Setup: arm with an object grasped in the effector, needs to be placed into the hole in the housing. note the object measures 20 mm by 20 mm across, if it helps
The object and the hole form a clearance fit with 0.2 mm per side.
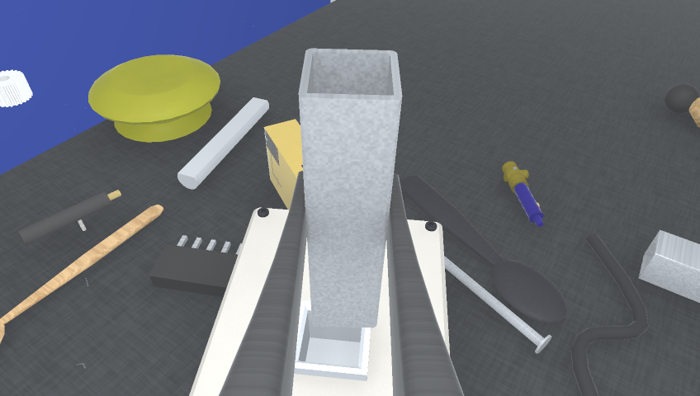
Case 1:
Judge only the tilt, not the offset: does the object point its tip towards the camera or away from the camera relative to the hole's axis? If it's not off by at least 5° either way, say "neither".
neither
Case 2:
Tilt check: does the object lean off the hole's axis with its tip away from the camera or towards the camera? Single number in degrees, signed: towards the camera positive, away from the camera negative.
-1
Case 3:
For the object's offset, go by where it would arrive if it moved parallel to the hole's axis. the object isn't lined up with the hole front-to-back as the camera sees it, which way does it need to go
back, away from the camera
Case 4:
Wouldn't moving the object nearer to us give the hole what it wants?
No
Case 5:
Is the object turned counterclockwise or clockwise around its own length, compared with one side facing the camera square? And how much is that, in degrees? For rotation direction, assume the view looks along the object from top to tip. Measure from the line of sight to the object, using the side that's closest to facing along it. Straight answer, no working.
0°
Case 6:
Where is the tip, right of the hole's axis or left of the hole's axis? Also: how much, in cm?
right, 0.4 cm
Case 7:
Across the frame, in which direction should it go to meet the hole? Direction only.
left
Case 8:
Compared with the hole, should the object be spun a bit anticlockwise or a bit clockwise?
clockwise
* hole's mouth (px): (331, 335)
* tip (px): (345, 299)
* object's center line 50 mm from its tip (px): (348, 183)
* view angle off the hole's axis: 31°
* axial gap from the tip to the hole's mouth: 2.2 cm
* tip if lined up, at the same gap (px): (331, 297)
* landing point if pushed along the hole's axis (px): (344, 336)
